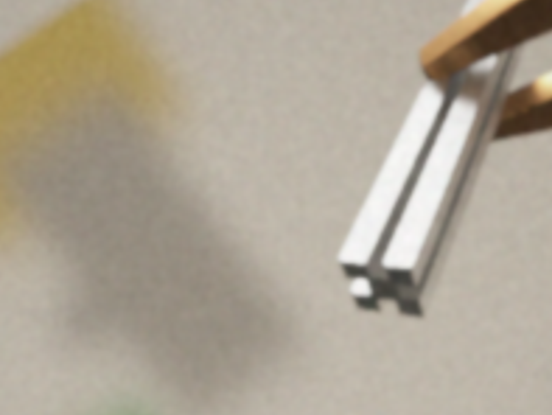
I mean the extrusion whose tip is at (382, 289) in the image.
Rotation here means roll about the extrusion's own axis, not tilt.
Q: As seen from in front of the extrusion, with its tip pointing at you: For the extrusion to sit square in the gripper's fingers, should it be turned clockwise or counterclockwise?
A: counterclockwise

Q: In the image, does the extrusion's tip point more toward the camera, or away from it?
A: toward

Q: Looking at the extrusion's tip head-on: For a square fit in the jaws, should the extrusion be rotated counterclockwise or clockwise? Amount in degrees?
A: 13.4° counterclockwise
